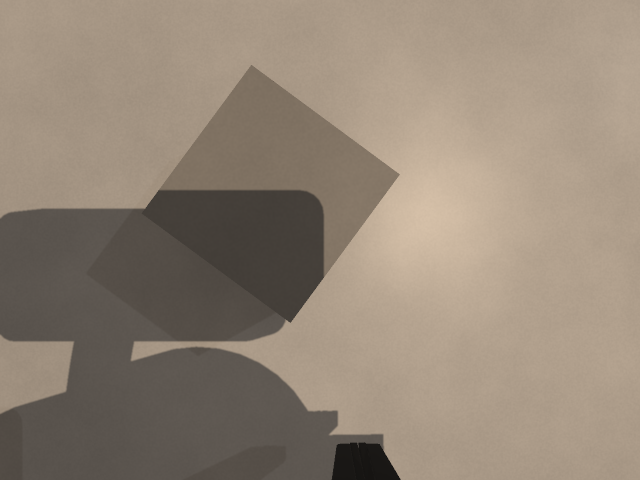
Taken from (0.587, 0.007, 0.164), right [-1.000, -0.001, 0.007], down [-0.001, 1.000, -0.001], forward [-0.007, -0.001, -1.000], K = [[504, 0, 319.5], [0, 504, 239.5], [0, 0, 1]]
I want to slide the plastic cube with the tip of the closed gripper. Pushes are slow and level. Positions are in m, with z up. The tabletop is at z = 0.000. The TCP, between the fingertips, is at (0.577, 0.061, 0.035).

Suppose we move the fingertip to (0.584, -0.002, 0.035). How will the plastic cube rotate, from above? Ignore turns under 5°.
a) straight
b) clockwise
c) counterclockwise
c

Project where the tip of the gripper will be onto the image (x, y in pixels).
(329, 203)

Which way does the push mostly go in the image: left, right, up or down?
up

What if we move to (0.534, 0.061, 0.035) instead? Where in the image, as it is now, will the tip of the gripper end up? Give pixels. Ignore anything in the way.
(524, 450)

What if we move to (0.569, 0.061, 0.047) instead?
(392, 471)

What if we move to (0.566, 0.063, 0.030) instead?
(396, 449)
